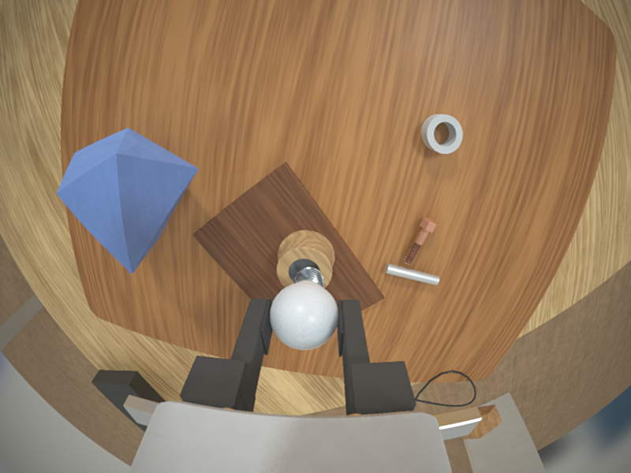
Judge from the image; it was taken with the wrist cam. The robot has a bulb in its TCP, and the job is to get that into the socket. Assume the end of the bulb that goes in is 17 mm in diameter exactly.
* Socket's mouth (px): (304, 272)
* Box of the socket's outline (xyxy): [288, 258, 320, 285]
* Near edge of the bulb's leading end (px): (311, 267)
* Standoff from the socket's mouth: 1.8 mm
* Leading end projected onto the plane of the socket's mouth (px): (309, 277)

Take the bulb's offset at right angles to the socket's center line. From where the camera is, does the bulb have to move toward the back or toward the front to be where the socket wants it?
front

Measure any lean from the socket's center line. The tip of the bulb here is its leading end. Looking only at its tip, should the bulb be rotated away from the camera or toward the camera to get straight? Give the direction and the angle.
Toward the camera, 5°
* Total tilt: 5 deg
